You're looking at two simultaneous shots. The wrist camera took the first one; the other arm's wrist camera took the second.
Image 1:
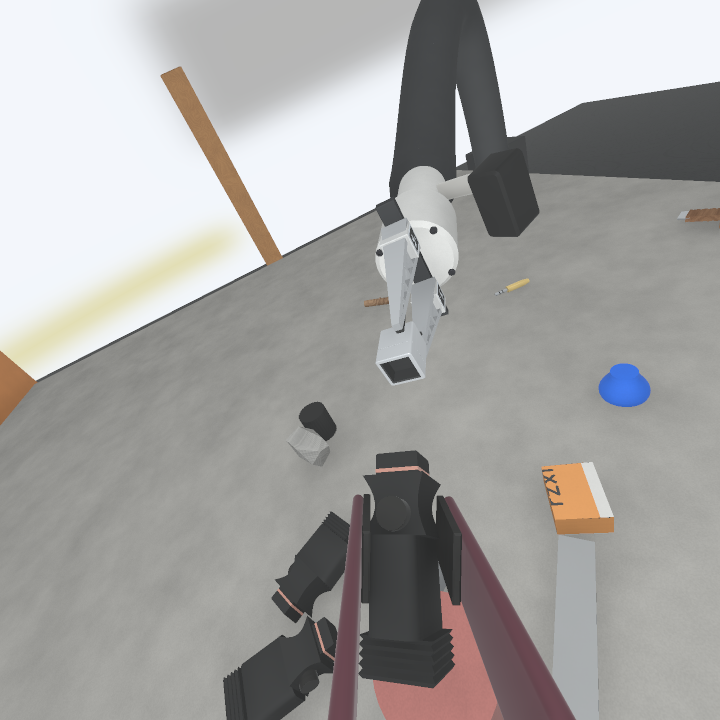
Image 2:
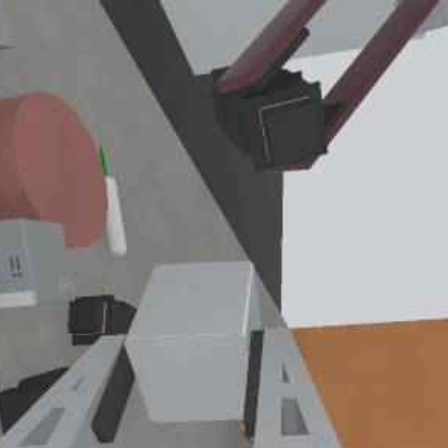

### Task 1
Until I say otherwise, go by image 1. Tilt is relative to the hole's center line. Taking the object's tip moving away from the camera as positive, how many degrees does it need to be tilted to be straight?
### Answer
15°
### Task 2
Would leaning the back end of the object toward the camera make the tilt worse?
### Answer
No
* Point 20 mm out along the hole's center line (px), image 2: (220, 257)
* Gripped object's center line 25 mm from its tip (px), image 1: (405, 535)
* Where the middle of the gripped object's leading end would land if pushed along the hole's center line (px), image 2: (296, 234)
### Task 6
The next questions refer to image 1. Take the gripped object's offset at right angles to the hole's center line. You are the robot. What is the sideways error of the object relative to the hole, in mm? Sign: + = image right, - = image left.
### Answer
+4.3 mm
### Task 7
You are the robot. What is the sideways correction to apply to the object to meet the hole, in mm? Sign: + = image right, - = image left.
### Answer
-4.3 mm
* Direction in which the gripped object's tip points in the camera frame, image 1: [0.02, -0.88, 0.48]
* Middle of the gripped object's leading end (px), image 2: (294, 135)
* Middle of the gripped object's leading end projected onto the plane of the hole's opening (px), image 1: (412, 338)
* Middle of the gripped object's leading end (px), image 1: (402, 456)
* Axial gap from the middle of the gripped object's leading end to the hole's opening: 61.2 mm
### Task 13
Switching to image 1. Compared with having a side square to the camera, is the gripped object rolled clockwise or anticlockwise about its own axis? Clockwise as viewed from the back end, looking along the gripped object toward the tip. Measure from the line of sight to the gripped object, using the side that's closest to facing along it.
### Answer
Anticlockwise
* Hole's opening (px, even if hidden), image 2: (211, 304)
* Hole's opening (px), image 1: (400, 370)
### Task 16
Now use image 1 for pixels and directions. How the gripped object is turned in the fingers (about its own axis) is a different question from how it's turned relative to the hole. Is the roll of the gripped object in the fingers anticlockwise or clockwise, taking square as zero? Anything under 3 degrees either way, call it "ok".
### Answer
Anticlockwise
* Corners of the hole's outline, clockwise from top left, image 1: (380, 364), (407, 357), (419, 376), (393, 382)
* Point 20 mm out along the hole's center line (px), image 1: (397, 402)
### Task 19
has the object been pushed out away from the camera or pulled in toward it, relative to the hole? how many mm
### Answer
pulled in toward the camera, 23.3 mm
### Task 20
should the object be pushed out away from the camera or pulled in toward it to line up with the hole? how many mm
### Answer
pushed out away from the camera, 23.3 mm
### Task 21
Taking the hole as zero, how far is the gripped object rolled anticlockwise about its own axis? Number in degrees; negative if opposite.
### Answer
-6
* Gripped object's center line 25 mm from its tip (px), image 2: (271, 115)
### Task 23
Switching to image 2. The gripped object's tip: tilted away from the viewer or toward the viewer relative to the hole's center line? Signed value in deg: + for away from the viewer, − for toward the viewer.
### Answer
-4
